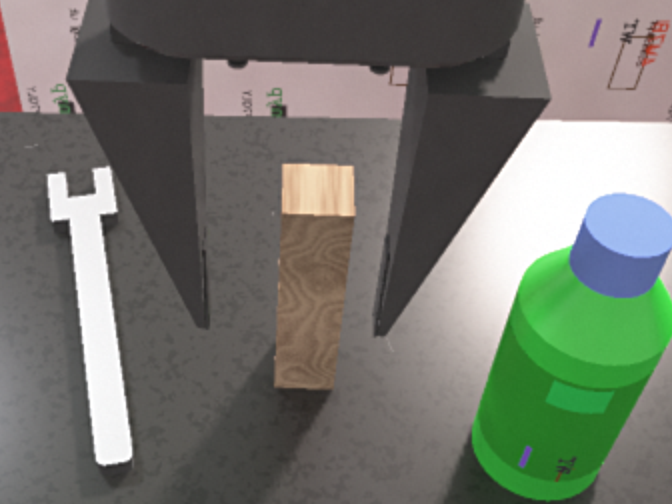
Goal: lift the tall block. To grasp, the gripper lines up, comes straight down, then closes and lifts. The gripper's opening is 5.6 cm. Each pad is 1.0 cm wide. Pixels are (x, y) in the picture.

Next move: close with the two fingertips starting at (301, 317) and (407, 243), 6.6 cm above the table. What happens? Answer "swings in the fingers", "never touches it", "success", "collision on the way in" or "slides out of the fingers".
slides out of the fingers
